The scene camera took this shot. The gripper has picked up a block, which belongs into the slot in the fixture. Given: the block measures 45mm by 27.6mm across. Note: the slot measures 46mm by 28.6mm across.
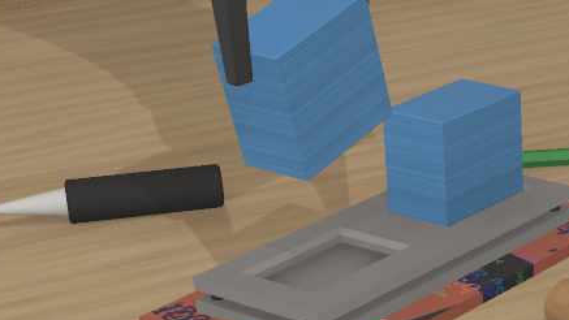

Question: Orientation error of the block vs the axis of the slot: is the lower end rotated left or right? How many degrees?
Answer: 9° right

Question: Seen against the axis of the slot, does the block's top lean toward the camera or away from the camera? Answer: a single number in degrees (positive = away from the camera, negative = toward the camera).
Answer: -11

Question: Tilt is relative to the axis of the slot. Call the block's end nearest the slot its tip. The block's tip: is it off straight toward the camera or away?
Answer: Away, by 11°.

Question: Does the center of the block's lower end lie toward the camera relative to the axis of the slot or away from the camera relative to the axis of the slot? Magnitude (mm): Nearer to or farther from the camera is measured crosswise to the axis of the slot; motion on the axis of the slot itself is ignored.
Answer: 1.4 mm away

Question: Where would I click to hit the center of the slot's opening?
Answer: (326, 258)

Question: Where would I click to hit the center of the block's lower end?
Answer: (320, 140)

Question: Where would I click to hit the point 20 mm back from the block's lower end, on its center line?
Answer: (306, 88)

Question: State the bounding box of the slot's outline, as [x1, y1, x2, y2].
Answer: [249, 229, 402, 289]

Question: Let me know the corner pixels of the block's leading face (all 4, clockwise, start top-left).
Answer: (249, 165), (331, 102), (389, 115), (308, 181)

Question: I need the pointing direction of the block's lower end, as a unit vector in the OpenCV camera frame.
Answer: [0.15, 0.79, 0.60]

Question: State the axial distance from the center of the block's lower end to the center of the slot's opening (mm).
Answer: 41.8

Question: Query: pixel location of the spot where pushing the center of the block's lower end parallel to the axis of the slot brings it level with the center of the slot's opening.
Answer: (329, 256)

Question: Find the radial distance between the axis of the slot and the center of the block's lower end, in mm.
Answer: 1.6
